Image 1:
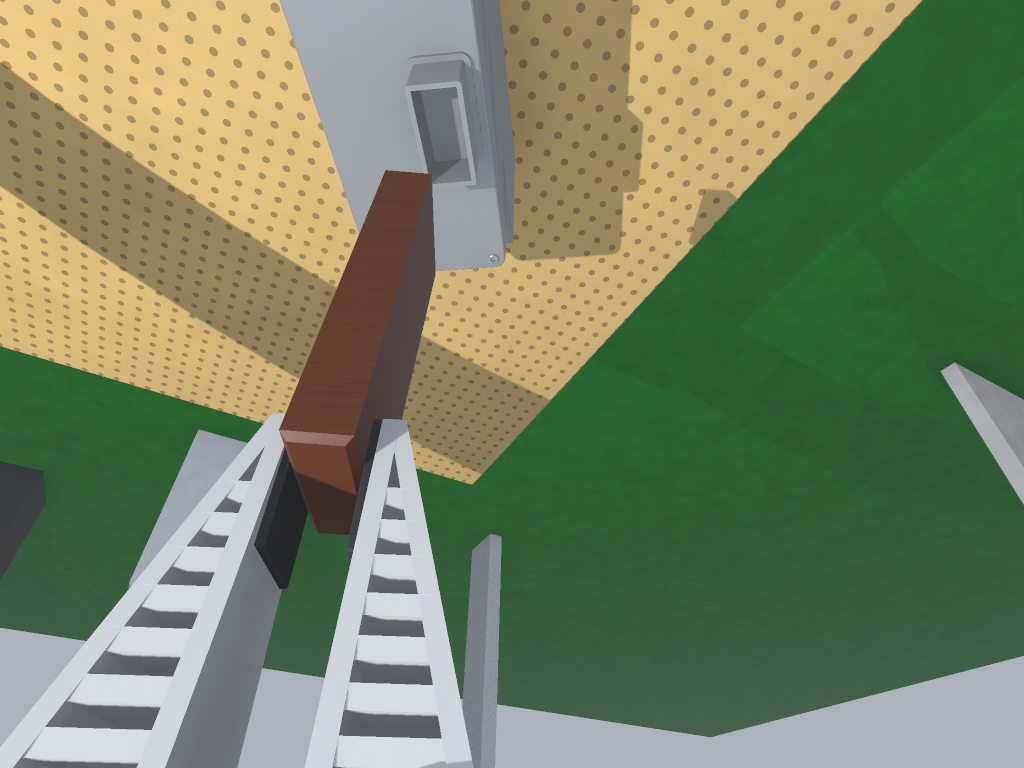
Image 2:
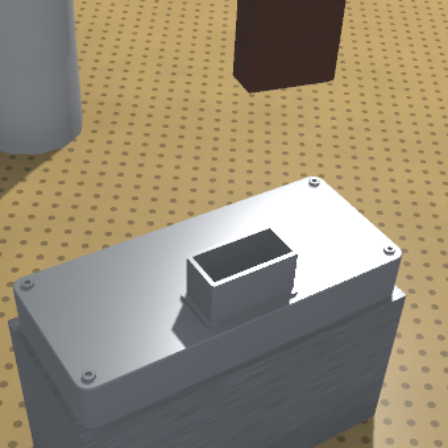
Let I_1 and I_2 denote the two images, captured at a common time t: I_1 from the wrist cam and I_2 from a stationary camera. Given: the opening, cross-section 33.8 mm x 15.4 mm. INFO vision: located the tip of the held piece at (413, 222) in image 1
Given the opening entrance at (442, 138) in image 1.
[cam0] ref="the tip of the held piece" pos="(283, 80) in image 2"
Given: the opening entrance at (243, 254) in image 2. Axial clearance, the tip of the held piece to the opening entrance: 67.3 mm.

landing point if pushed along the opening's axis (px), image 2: (267, 245)
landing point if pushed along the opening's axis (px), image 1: (438, 108)

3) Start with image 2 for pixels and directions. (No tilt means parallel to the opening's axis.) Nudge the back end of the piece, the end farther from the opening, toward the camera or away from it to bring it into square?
Toward the camera

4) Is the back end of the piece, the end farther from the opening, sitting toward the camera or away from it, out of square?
Away from it
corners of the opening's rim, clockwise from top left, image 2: (192, 256), (269, 227), (293, 251), (214, 282)
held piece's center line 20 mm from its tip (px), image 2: (290, 18)
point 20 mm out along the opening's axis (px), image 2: (246, 210)

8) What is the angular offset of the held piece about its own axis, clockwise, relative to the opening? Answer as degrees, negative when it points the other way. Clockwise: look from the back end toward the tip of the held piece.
+9
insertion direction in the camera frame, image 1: [0.02, -0.75, 0.66]
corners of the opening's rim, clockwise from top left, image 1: (410, 91), (456, 86), (471, 180), (430, 184)

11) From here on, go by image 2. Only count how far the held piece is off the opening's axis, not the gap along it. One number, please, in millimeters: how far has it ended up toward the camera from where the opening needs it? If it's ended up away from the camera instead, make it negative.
-6 mm

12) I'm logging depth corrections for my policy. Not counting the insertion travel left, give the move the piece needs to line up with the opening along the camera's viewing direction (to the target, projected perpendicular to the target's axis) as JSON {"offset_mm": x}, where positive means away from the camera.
{"offset_mm": -6}
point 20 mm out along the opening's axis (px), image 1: (437, 167)
